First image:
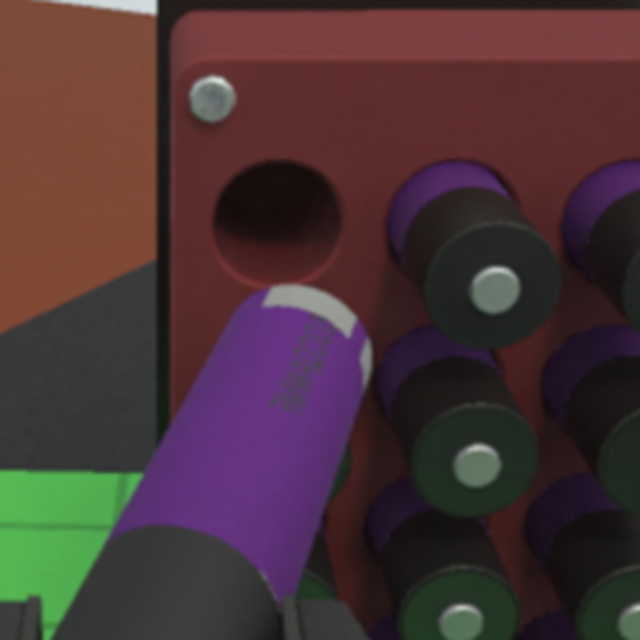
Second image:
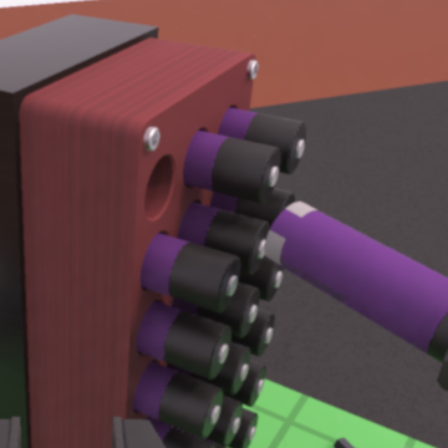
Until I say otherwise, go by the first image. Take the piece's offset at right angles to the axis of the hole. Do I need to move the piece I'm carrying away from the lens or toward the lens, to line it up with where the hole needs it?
I need to move it toward the lens.

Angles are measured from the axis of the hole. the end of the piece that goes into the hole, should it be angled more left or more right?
left

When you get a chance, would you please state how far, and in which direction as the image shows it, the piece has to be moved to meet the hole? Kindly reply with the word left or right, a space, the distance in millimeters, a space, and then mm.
right 1.5 mm
